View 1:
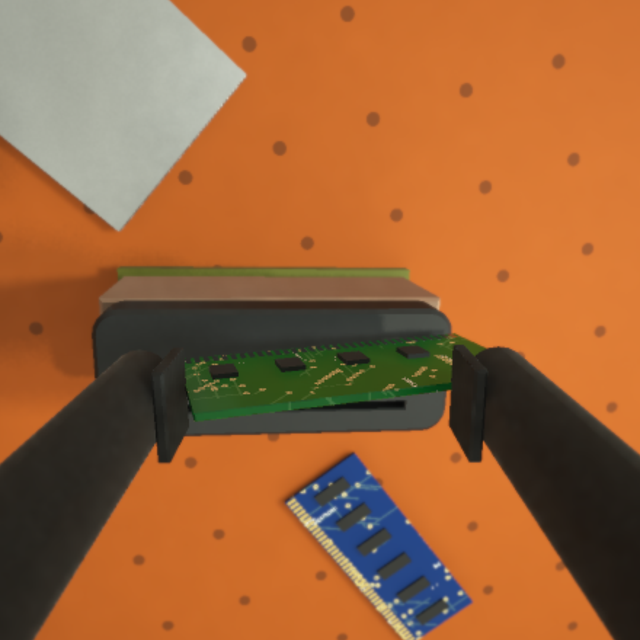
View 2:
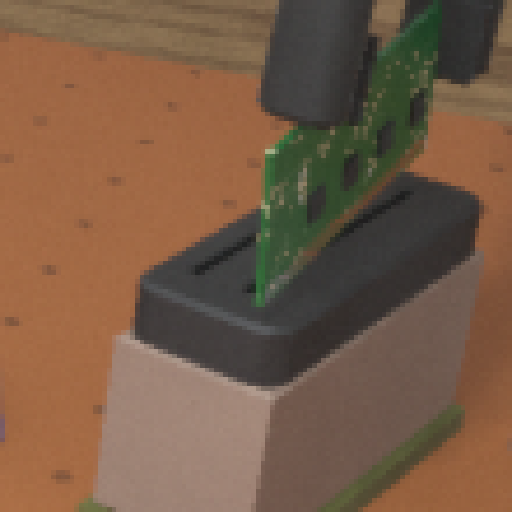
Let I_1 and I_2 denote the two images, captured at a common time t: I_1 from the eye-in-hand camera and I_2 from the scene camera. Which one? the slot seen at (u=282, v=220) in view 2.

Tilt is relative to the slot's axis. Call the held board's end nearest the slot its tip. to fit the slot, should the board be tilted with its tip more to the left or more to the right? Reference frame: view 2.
left
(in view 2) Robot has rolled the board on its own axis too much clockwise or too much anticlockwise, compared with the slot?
anticlockwise
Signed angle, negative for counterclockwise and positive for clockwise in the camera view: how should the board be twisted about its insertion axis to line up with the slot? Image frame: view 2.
2°
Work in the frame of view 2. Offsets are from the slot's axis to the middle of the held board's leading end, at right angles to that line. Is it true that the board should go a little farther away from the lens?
Yes
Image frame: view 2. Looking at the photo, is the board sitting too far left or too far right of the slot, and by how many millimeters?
Too far right, 11.8 mm
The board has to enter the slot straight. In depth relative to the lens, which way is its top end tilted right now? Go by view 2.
Toward the lens
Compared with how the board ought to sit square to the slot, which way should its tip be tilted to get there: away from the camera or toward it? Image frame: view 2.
Toward it
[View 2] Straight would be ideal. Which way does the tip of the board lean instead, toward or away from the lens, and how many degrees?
Away from the lens, 9°
